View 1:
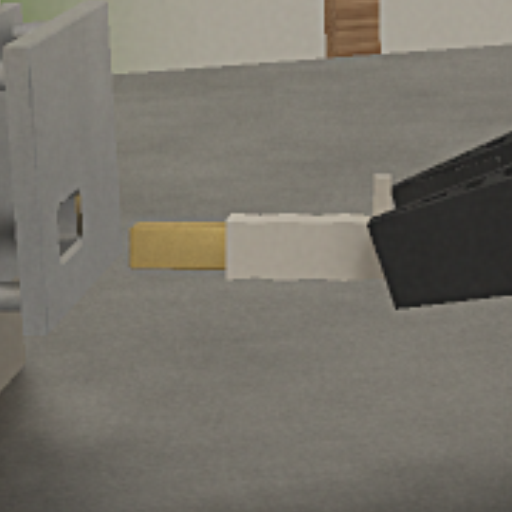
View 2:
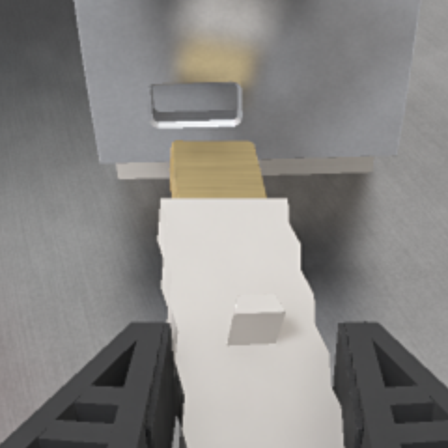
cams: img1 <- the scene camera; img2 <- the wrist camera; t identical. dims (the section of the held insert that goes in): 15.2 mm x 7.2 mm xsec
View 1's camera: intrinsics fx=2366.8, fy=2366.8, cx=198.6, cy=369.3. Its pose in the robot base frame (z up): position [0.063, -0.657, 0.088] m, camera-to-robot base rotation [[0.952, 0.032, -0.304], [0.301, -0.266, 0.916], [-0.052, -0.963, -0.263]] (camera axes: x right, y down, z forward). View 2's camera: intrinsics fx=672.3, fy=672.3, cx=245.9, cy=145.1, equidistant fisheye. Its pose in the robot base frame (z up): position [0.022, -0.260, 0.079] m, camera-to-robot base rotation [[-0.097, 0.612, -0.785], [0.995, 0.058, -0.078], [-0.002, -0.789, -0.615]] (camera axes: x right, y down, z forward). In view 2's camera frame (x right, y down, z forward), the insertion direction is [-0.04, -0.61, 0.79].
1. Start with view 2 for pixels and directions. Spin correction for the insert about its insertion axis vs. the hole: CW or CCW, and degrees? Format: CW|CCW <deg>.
CCW 8
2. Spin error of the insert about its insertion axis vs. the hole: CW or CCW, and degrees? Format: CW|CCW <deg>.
CW 8
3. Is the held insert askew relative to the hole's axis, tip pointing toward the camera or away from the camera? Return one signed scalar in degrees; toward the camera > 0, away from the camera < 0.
2
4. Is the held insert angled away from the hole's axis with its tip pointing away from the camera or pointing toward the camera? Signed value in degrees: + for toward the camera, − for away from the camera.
2
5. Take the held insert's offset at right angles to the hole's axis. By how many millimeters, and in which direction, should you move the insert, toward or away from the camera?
4.0 mm toward the camera
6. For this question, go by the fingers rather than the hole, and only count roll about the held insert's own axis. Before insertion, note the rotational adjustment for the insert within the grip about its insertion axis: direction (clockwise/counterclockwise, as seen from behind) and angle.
Counterclockwise, 9°
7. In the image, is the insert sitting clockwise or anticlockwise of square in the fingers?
clockwise
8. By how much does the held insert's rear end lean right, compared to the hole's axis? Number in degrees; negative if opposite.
6
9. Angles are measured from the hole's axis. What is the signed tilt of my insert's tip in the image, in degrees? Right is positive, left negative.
-6°
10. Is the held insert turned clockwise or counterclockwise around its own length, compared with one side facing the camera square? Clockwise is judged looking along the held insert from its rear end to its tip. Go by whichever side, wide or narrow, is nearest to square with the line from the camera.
clockwise
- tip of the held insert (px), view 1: (133, 244)
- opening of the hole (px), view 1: (70, 226)
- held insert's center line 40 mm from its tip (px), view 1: (363, 246)
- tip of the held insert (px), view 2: (211, 155)
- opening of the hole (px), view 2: (194, 105)
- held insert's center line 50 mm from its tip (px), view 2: (252, 396)
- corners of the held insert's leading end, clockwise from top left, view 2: (173, 140), (251, 141), (246, 169), (170, 168)
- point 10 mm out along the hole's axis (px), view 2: (193, 136)
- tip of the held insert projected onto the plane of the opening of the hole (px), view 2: (211, 122)
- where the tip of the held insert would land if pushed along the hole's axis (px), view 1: (75, 245)
